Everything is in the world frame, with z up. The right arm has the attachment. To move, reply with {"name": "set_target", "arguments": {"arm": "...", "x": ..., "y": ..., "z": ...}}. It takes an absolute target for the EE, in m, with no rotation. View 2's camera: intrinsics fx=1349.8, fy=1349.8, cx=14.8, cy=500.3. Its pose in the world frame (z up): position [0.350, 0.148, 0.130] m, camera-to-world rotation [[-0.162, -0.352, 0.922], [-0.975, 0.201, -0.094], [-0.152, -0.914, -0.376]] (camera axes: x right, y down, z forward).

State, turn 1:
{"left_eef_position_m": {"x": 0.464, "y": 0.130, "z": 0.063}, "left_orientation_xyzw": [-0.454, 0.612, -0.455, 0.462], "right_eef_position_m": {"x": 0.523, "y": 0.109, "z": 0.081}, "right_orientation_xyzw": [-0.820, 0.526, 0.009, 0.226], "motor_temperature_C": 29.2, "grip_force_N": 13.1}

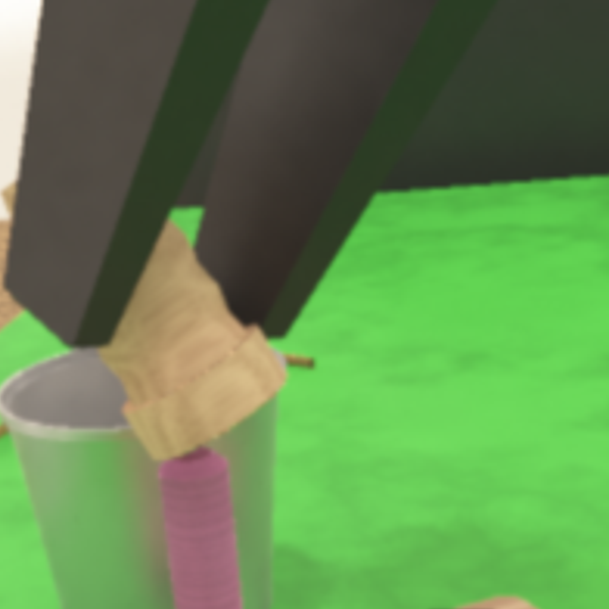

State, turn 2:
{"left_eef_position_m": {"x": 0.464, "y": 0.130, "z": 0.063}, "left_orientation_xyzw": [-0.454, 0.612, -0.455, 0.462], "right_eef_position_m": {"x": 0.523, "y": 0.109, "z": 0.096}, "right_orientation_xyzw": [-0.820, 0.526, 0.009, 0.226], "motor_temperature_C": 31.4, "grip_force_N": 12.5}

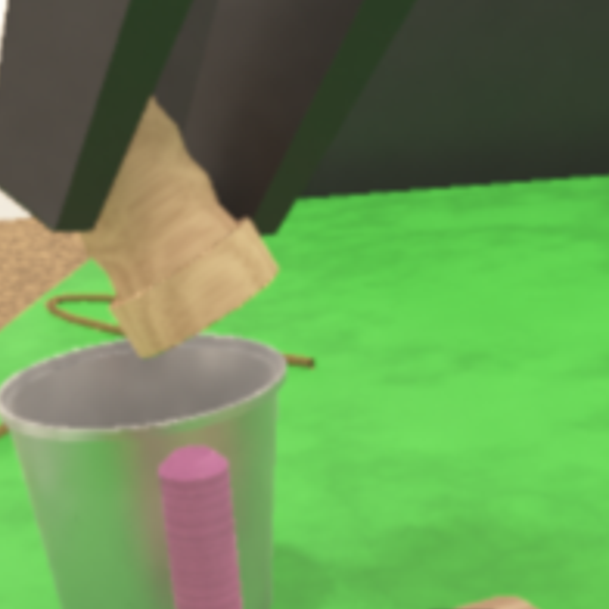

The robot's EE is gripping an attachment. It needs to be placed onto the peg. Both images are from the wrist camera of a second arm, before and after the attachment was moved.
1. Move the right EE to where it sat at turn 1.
{"name": "set_target", "arguments": {"arm": "right", "x": 0.523, "y": 0.109, "z": 0.081}}

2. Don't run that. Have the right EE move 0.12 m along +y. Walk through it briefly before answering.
Now at {"x": 0.523, "y": 0.109, "z": 0.096}
Move by {"x": 0.000, "y": 0.120, "z": 0.000}
x: 0.523 + 0.000 = 0.523
y: 0.109 + 0.120 = 0.229
z: 0.096 + 0.000 = 0.096
=> {"name": "set_target", "arguments": {"arm": "right", "x": 0.523, "y": 0.229, "z": 0.096}}
